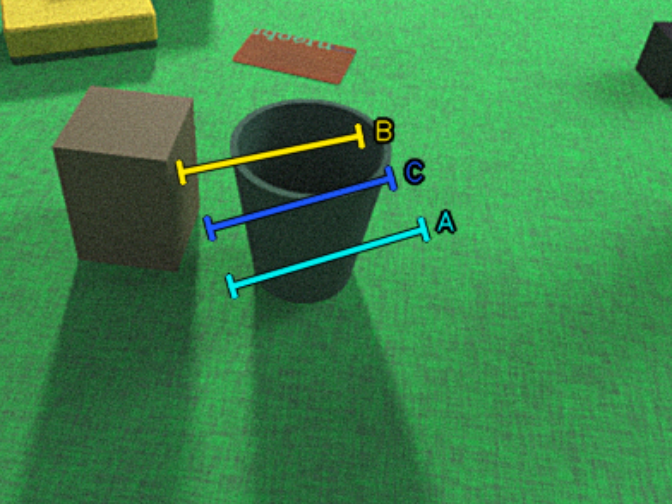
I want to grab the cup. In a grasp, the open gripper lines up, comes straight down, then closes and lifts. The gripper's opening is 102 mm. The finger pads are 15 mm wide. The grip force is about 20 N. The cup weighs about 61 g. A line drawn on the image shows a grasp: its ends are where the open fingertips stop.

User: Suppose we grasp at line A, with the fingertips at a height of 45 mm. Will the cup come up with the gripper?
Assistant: No
